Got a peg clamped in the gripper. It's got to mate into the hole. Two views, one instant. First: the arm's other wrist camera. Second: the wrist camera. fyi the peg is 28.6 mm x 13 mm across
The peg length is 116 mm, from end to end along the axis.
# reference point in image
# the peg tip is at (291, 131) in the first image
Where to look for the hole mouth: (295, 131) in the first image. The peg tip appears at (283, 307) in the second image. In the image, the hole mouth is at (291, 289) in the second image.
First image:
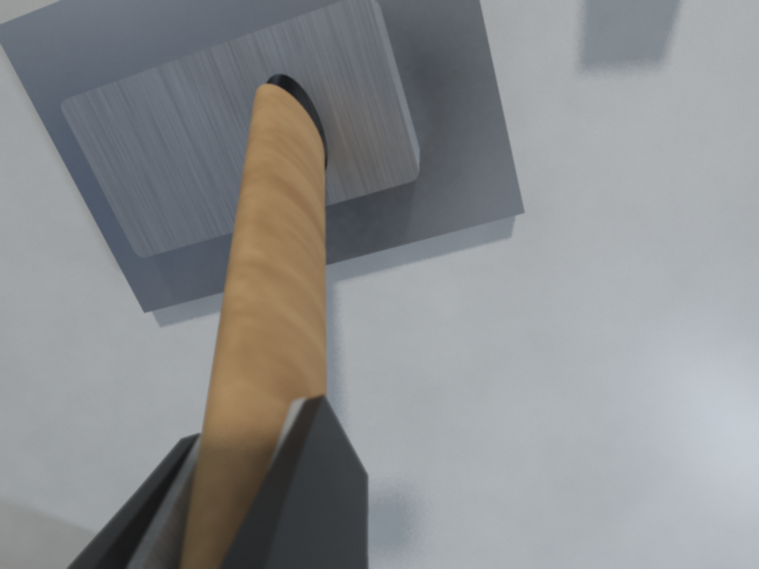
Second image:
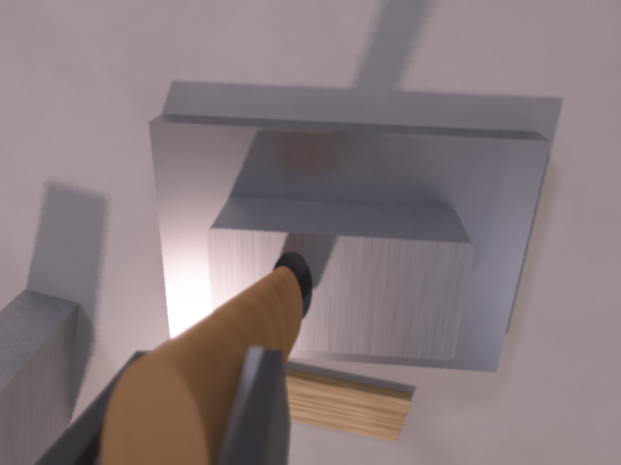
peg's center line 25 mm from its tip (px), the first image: (287, 190)
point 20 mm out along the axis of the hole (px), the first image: (278, 145)
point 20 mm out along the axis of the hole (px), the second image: (284, 321)
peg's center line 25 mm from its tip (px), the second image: (272, 322)
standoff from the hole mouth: 10 mm
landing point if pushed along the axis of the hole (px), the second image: (287, 292)
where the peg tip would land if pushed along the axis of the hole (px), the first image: (299, 125)
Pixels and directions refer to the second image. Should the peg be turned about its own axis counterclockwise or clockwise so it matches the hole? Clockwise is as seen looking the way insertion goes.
clockwise
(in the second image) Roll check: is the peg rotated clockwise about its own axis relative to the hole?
no
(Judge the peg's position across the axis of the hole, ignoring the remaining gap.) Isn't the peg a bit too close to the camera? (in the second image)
No
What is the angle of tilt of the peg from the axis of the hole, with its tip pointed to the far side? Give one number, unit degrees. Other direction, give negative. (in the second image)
23
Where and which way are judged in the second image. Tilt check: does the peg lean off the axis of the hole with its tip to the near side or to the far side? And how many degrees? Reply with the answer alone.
far side, 23°
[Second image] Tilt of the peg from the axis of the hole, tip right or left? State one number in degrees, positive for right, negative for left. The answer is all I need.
5
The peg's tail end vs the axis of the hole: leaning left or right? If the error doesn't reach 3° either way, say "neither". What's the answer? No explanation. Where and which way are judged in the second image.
left
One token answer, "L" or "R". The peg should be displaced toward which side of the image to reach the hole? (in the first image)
L
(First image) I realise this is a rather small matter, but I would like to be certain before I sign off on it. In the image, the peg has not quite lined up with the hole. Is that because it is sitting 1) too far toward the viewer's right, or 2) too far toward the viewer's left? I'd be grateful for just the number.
1
